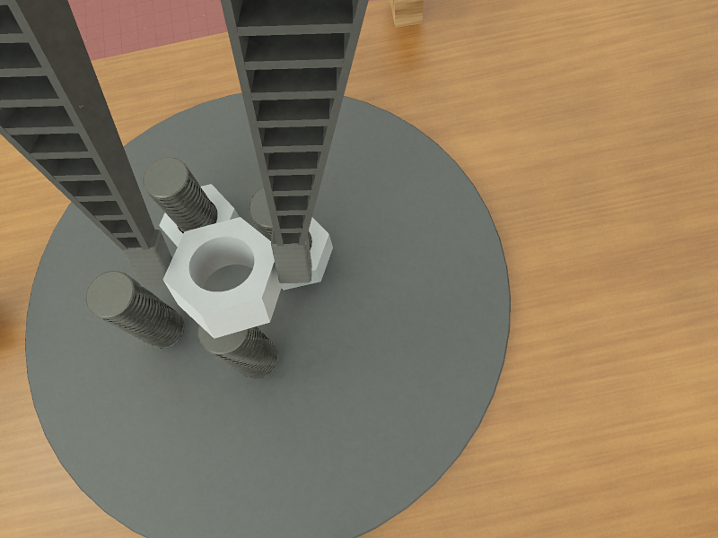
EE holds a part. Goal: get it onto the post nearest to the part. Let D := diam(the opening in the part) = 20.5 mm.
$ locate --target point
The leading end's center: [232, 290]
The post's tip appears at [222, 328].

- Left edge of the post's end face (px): [198, 329]
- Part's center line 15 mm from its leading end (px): [223, 266]
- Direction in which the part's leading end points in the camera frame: [0.02, 0.52, 0.85]
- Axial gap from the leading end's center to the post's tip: 24.0 mm
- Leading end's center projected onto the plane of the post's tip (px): [250, 309]
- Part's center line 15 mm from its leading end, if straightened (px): [219, 275]
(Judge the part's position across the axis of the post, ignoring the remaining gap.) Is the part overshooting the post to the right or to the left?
right
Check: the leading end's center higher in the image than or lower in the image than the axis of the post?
Higher
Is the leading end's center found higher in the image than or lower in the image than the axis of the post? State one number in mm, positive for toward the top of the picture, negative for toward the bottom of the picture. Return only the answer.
7.2
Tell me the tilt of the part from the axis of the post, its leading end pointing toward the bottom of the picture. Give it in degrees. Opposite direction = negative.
11
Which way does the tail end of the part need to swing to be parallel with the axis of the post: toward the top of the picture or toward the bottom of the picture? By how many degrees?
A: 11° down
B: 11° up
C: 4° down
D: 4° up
A
